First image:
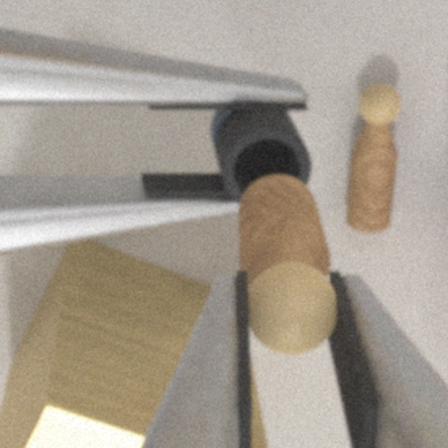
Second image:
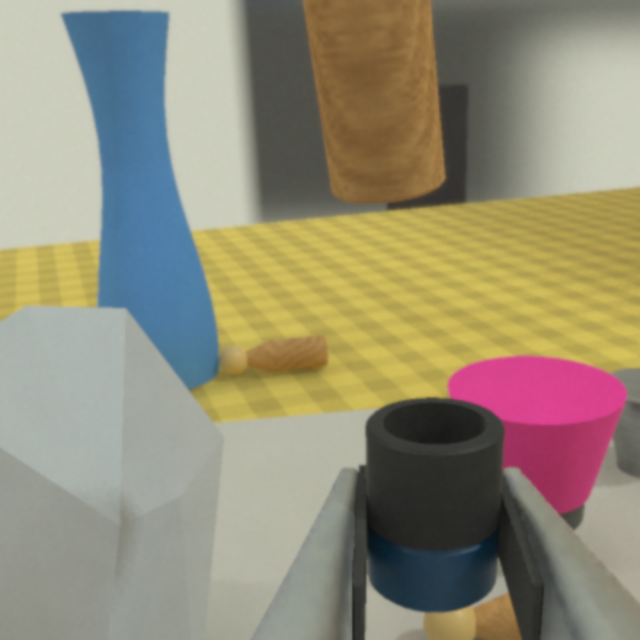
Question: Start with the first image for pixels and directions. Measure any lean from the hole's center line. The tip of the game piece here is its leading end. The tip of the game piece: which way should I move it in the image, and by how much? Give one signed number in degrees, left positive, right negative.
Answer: 4°
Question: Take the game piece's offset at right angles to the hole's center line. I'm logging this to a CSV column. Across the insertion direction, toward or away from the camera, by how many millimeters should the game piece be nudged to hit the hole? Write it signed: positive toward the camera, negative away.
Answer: -7
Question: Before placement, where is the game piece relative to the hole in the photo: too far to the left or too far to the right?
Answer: It's too far to the left.
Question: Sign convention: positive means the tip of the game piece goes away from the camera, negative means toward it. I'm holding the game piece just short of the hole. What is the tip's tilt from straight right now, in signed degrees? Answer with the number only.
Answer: 9
